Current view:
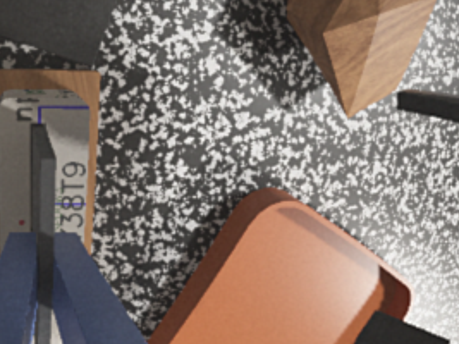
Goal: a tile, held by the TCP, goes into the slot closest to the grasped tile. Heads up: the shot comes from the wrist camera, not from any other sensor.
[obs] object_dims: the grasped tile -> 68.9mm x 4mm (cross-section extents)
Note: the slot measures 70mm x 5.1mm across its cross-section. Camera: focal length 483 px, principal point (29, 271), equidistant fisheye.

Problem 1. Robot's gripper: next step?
It's lined up and straight, so guide it straight in.
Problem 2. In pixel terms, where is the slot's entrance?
(37, 222)
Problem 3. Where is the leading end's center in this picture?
(38, 224)
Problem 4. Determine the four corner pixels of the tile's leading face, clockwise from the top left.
(32, 126), (45, 126), (42, 308), (31, 308)
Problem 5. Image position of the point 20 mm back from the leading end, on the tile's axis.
(41, 249)
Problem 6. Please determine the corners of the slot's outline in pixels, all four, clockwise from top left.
(30, 123), (46, 123), (42, 306), (29, 307)
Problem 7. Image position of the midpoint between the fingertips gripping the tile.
(42, 257)
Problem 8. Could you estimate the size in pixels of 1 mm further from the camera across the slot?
2.6
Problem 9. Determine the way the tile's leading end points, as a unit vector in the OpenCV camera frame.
[-0.04, -0.48, 0.88]
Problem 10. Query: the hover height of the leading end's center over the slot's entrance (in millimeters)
1.6
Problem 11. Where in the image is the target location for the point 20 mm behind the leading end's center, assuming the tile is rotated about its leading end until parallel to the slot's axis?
(41, 249)
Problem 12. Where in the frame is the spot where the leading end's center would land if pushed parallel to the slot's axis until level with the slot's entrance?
(37, 222)
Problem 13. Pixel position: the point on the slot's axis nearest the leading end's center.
(37, 223)
